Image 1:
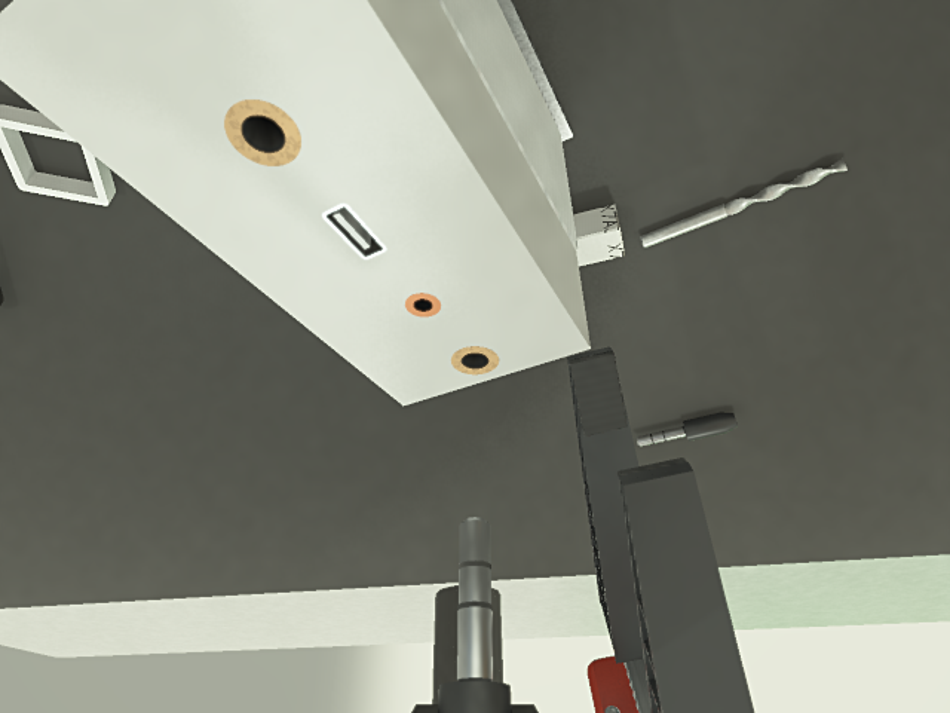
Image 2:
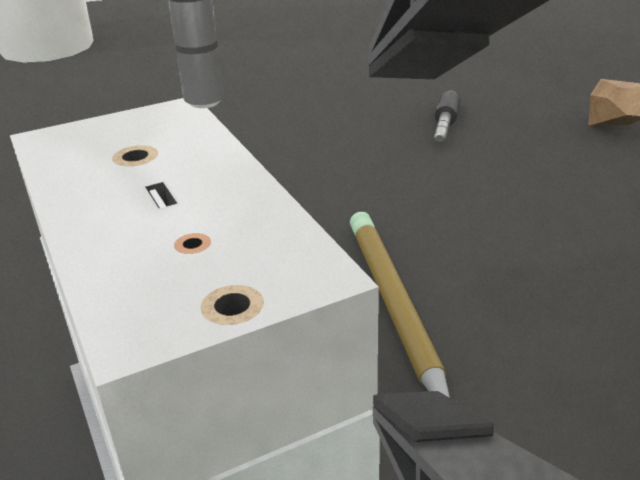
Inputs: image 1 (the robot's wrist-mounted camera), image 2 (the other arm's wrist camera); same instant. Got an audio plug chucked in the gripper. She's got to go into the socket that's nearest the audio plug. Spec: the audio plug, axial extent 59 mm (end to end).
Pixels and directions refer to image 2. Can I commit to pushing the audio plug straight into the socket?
Yes. It's lined up and straight, so guide it straight in.

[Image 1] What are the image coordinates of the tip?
(475, 521)

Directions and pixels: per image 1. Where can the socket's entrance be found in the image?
(475, 360)

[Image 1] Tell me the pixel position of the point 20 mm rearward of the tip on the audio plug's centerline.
(475, 625)

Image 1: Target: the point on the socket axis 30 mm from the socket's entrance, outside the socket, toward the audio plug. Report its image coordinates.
(475, 471)

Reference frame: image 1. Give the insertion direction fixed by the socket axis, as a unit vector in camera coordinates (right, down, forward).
[0.00, -0.80, 0.59]

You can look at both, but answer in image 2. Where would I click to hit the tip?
(204, 102)

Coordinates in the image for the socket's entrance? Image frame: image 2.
(232, 304)

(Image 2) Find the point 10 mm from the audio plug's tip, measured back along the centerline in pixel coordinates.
(195, 40)

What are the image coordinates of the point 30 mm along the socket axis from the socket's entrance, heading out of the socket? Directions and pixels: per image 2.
(213, 165)

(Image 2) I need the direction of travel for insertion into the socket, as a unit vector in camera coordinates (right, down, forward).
[0.03, 0.82, 0.57]

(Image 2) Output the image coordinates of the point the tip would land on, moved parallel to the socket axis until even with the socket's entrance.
(232, 304)

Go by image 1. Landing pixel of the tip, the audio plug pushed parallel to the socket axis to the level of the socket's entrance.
(475, 360)
